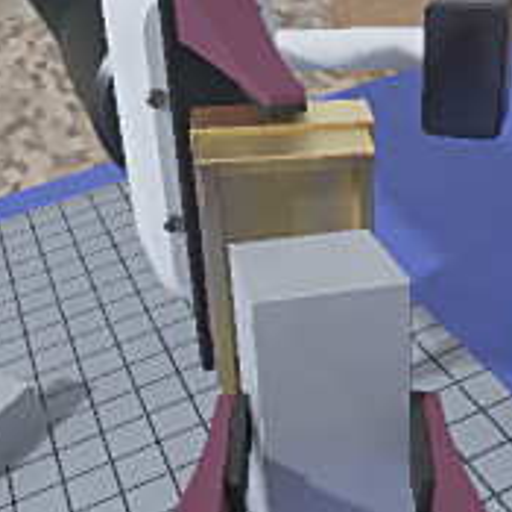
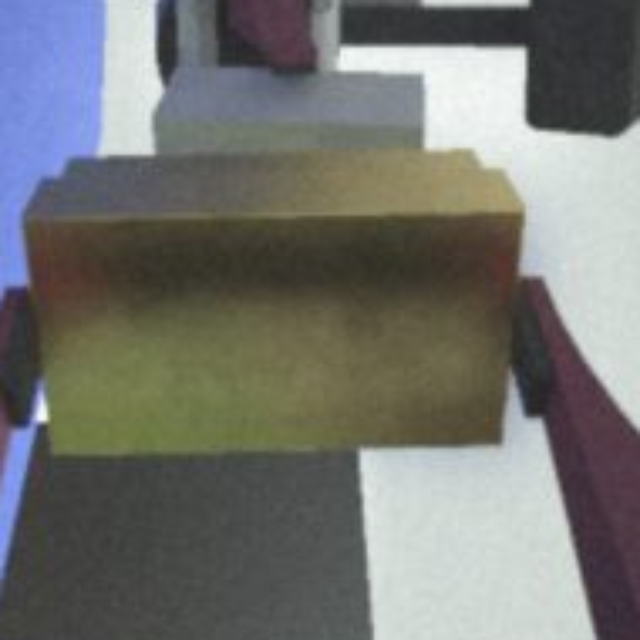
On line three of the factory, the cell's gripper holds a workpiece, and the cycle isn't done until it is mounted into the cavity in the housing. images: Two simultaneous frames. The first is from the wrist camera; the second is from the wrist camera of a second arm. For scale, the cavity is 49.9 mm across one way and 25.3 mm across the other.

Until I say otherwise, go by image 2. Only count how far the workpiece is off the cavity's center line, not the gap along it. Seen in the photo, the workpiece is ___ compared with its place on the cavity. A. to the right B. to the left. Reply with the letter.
A

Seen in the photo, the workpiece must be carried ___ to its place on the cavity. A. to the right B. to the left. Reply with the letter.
B

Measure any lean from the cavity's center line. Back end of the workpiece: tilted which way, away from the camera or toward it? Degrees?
Toward the camera, 7°

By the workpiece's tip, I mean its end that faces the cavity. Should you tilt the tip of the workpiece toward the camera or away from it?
toward

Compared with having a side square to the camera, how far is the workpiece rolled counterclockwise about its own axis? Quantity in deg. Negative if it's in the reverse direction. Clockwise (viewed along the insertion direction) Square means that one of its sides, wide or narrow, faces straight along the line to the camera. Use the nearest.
-12

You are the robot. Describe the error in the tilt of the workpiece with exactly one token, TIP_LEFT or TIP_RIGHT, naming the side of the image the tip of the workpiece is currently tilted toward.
TIP_LEFT

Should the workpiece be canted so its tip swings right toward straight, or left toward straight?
Right
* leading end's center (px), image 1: [306, 370]
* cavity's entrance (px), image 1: [294, 293]
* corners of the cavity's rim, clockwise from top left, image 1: [216, 175], [359, 167], [359, 391], [237, 401]
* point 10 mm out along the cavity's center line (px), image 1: [298, 321]
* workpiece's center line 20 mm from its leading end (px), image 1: [335, 436]
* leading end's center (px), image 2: [287, 176]
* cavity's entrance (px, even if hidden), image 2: [273, 251]
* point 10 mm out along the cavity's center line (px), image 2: [273, 222]
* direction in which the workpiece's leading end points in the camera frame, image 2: [-0.13, 0.51, -0.85]
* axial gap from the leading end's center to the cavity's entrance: 28.3 mm
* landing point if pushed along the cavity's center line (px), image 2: [291, 251]
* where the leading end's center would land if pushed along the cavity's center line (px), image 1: [293, 281]
